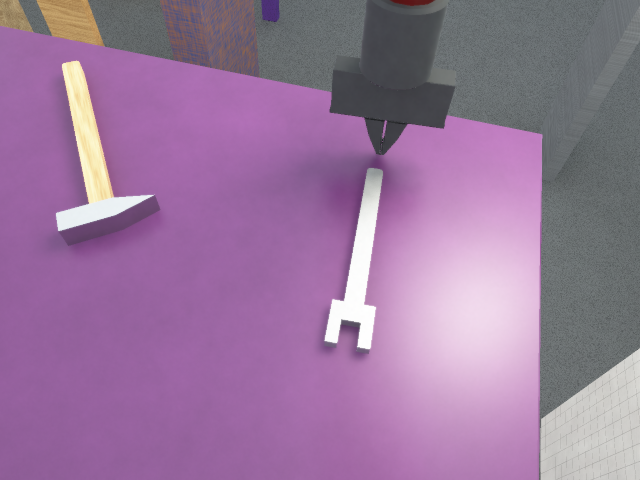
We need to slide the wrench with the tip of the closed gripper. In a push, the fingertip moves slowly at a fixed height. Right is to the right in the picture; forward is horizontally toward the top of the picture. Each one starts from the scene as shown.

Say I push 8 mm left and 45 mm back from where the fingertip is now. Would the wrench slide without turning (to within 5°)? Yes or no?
Yes

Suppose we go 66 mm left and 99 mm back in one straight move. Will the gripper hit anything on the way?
Yes

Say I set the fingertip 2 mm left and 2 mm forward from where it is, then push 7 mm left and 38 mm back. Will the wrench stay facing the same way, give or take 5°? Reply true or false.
true

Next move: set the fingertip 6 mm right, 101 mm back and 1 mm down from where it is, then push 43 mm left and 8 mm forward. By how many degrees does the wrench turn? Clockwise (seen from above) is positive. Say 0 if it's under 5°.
-18

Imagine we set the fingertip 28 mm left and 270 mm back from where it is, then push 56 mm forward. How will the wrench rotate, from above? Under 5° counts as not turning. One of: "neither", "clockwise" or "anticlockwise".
neither

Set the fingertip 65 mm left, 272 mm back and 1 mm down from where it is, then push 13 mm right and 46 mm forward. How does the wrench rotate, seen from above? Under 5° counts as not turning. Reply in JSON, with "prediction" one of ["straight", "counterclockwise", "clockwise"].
{"prediction": "straight"}

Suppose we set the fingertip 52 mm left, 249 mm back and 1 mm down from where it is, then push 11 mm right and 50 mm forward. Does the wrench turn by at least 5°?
No
